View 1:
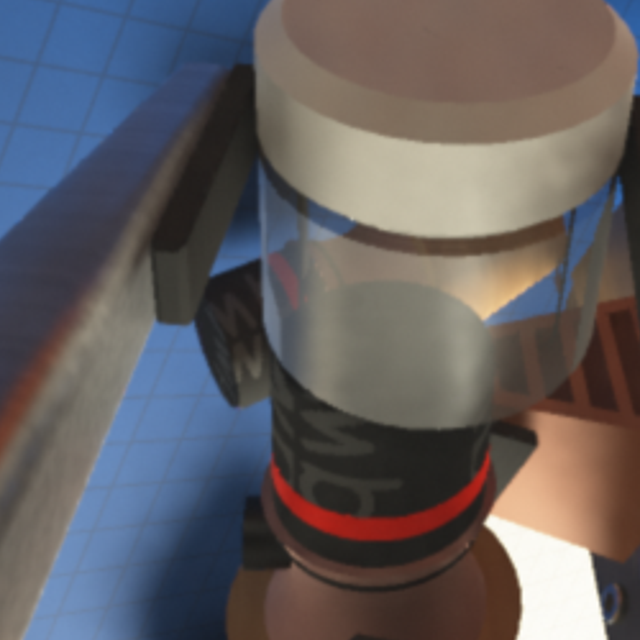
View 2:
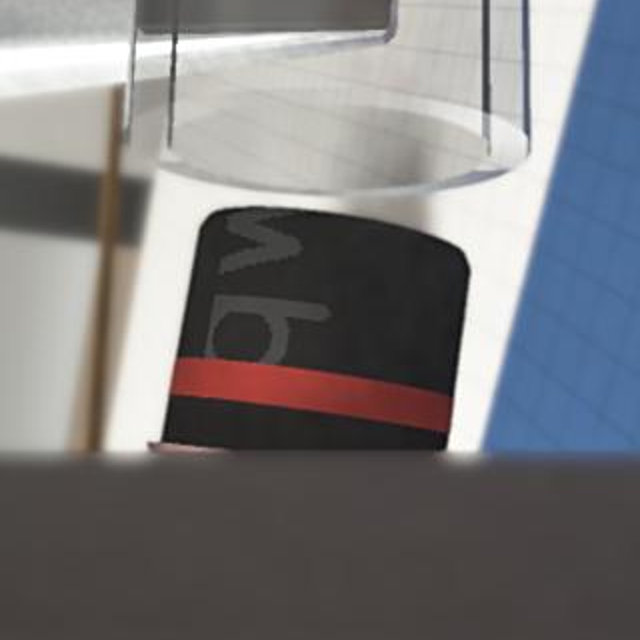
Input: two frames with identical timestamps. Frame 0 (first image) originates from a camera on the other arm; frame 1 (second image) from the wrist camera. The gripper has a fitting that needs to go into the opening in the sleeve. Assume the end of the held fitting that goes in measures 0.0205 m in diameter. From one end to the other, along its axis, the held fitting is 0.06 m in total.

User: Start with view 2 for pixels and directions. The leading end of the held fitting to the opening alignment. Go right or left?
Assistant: Left
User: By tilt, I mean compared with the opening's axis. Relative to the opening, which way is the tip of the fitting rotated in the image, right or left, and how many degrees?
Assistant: Right, 8 degrees
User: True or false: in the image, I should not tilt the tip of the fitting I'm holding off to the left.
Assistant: False
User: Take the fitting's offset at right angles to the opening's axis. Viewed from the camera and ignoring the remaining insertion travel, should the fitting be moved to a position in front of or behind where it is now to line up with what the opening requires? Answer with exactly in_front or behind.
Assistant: in_front
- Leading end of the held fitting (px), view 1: x=384, y=342
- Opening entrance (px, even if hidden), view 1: x=431, y=297
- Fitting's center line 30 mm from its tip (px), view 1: x=377, y=583
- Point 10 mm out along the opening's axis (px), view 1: x=425, y=377
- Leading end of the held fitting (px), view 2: x=338, y=238
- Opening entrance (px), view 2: x=330, y=152
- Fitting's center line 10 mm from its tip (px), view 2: x=317, y=372
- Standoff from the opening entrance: 5.6 mm
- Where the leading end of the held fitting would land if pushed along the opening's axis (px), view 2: x=339, y=166
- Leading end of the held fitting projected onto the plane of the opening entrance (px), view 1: x=386, y=296
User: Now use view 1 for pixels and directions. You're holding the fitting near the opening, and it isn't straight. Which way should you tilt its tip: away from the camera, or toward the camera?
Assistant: toward
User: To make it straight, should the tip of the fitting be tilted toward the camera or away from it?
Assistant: The tip should be tilted 7° toward the camera.
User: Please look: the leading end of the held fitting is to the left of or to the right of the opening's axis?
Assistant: Left
